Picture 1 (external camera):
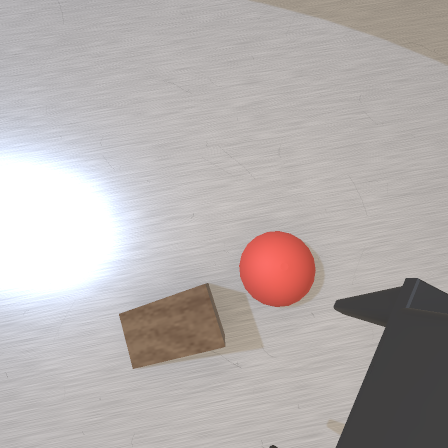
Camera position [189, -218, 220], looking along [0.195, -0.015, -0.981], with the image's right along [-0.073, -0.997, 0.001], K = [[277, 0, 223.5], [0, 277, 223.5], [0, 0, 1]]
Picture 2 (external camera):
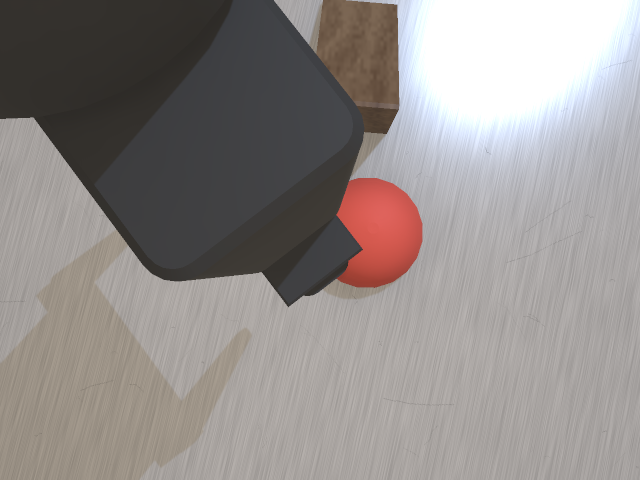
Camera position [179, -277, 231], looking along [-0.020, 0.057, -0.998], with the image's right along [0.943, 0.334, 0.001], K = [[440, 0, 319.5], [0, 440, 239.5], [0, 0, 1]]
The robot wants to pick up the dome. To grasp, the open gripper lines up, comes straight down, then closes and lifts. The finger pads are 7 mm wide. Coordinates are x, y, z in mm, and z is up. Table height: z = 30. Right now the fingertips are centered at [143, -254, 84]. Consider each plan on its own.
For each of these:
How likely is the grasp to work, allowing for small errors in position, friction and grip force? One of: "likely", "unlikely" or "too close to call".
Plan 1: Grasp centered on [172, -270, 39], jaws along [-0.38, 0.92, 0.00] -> unlikely
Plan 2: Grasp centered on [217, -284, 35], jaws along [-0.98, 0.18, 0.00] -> unlikely
